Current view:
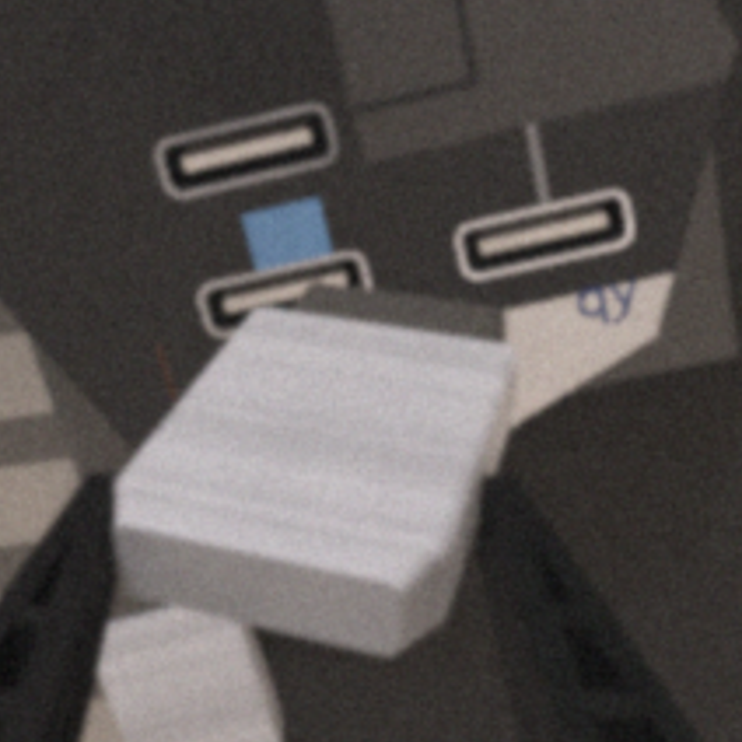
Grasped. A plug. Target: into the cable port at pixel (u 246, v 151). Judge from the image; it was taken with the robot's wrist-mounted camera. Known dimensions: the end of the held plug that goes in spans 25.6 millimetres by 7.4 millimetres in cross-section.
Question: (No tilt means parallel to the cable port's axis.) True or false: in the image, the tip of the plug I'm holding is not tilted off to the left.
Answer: True
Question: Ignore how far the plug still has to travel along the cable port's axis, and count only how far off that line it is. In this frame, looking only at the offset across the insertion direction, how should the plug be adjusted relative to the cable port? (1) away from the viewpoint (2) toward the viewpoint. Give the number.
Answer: 2
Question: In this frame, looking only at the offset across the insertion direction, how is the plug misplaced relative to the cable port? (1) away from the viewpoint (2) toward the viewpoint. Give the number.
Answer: 1
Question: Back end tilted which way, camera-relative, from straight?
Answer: Away from the camera.
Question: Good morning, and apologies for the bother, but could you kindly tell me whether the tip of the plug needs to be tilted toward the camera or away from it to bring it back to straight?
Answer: Away
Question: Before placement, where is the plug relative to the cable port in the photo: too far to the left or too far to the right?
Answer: It's too far to the right.
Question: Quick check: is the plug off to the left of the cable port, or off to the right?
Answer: It's off to the right.
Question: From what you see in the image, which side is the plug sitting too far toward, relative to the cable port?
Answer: The right
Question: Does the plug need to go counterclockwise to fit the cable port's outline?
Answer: Yes
